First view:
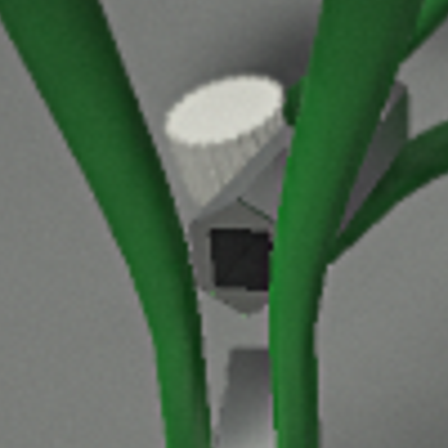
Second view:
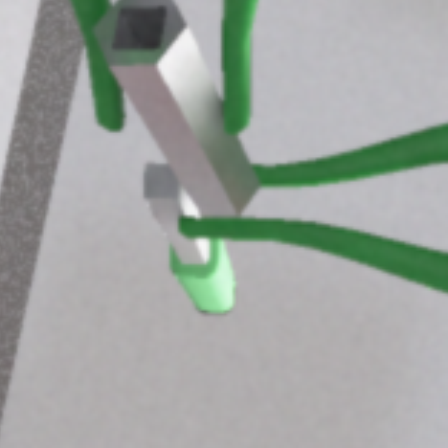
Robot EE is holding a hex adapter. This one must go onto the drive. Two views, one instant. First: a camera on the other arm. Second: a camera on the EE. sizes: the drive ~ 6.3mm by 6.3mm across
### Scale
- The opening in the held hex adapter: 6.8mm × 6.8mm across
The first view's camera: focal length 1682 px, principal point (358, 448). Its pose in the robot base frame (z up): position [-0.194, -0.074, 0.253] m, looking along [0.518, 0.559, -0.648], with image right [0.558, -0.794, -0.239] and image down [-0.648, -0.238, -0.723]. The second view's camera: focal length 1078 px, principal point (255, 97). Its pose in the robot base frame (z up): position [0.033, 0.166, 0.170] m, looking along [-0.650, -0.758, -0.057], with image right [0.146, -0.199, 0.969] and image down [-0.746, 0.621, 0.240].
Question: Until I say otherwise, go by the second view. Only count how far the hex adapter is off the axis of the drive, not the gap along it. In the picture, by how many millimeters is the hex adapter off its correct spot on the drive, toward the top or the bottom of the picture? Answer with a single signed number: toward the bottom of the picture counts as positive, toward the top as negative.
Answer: +2.0 mm

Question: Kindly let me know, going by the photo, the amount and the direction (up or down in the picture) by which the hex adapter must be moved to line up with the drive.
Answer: Up, 2.0 mm

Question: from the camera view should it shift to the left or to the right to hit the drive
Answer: to the left

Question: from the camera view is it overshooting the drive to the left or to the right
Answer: to the right

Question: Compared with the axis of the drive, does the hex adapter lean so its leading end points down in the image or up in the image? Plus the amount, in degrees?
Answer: down, 12.8 degrees

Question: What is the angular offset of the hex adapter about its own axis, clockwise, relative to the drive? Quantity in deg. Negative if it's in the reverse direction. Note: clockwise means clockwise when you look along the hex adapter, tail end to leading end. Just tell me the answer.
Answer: 3.0

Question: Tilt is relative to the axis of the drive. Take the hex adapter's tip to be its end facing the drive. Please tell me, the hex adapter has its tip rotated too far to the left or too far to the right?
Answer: Too far to the right.

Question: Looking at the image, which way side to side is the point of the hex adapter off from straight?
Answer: Right
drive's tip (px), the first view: (261, 371)
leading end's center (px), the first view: (242, 259)
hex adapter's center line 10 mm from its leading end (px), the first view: (271, 224)
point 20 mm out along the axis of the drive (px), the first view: (276, 264)
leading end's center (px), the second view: (224, 186)
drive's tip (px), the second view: (161, 180)
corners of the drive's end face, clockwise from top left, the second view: (144, 162), (180, 163), (178, 199), (142, 198)
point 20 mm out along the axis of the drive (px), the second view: (148, 153)
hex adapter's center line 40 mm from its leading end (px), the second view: (160, 66)
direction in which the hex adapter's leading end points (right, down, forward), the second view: [0.20, 0.49, 0.85]
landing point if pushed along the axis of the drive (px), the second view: (225, 191)
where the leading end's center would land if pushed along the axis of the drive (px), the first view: (238, 283)

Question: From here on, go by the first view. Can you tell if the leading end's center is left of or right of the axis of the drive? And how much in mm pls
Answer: left, 3.7 mm
